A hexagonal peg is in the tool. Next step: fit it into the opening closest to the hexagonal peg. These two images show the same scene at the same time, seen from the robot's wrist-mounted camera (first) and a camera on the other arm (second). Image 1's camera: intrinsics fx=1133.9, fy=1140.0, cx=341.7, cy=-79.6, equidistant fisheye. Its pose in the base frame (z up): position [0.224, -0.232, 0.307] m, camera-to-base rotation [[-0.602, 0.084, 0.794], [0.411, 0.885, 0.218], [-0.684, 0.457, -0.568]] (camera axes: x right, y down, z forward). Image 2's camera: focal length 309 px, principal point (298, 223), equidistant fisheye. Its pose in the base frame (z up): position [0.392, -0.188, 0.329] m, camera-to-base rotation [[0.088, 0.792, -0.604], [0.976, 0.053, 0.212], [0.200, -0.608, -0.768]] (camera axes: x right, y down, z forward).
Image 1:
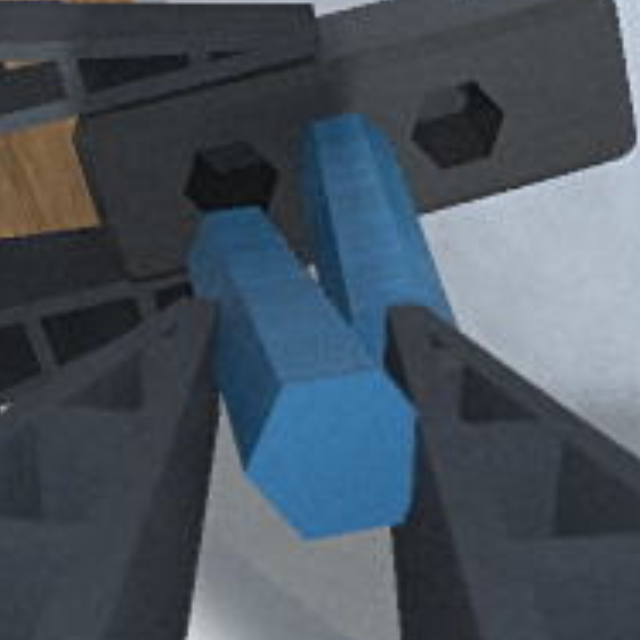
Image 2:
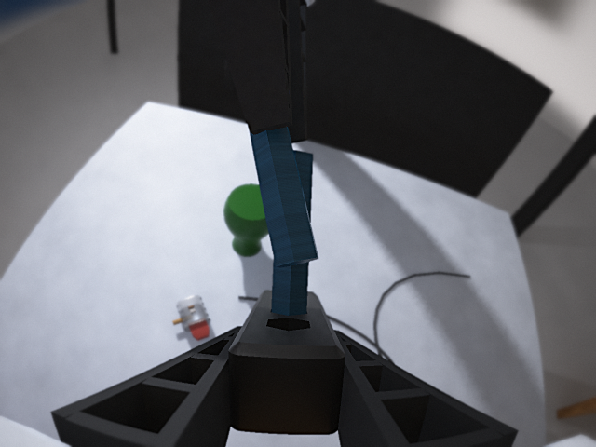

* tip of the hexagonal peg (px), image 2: (298, 262)
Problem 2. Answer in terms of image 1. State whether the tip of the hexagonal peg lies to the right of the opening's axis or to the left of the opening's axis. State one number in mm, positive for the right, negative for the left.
0.6
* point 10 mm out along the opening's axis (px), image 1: (232, 214)
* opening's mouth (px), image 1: (231, 183)
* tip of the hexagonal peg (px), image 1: (237, 253)
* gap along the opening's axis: 17.9 mm
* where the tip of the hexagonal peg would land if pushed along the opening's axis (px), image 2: (295, 323)
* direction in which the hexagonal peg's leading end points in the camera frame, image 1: [-0.19, 0.09, 0.98]
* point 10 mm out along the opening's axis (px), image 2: (289, 290)
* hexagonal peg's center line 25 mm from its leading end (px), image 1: (260, 297)
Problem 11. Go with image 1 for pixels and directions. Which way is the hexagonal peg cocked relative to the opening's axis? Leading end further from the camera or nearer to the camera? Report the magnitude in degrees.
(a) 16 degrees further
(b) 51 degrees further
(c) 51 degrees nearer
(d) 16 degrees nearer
a
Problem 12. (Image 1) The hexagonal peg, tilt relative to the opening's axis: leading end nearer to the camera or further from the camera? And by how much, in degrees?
16 degrees further
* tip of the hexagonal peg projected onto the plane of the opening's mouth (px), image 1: (236, 195)
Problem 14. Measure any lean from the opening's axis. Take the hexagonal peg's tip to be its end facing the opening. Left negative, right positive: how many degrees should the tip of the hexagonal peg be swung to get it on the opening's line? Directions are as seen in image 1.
5°
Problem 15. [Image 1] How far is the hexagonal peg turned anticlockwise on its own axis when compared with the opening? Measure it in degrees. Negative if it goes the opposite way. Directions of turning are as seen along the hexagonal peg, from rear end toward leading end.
-8
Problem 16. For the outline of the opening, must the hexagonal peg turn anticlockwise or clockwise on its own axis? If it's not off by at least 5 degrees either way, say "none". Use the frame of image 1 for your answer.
anticlockwise
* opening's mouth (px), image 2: (288, 323)
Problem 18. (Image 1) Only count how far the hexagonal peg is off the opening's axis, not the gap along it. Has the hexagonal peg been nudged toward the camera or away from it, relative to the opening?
Away from it
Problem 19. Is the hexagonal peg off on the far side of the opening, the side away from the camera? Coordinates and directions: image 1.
Yes
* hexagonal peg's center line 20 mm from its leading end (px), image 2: (283, 196)
